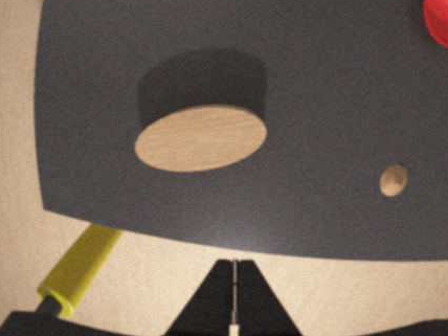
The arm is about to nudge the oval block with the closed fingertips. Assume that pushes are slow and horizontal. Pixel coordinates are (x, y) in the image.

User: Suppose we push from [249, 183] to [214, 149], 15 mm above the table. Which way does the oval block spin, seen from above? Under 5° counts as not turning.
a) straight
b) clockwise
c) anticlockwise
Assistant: a
